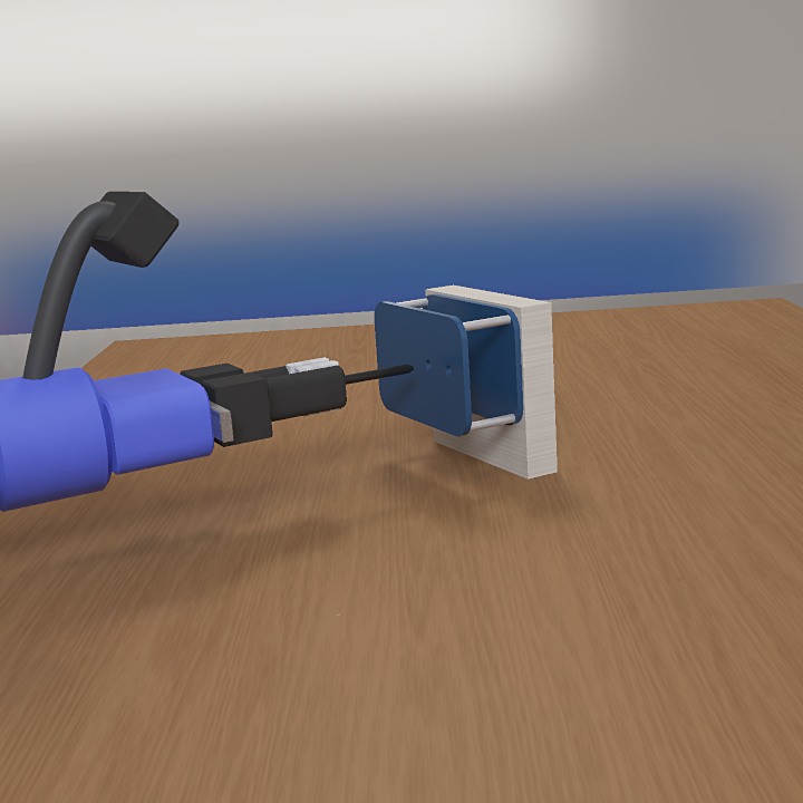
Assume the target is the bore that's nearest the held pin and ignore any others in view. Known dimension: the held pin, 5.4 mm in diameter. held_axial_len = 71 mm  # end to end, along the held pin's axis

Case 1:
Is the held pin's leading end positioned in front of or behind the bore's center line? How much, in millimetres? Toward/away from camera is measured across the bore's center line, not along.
0.0 mm
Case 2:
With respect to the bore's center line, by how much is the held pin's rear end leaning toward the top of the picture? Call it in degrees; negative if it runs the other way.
0
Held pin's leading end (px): [412, 367]
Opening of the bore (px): [428, 364]
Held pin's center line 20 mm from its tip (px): [381, 373]
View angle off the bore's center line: 61°
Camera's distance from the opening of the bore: 68.3 cm
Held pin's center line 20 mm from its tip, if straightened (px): [381, 373]
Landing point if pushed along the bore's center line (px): [428, 364]
